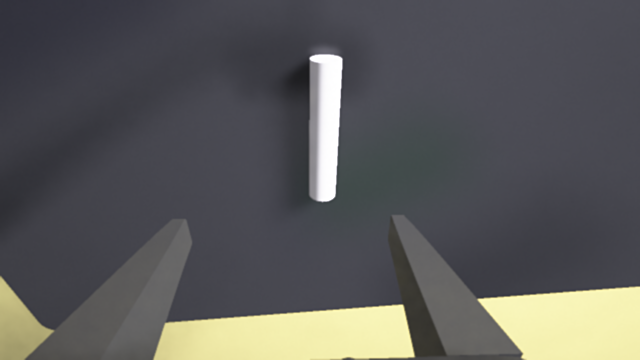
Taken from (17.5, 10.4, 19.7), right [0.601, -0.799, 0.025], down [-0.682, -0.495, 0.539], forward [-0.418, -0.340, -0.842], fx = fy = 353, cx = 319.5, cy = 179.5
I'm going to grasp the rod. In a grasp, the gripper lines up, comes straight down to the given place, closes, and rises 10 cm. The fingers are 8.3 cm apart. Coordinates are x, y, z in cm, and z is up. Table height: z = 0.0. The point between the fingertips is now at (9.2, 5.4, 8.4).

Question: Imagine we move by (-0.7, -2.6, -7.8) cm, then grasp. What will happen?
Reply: It's held firmly, and lifts cleanly.

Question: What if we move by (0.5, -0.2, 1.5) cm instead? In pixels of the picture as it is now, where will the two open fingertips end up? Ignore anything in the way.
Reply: (187, 251) and (410, 247)

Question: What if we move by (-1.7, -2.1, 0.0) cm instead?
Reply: (214, 273) and (397, 269)
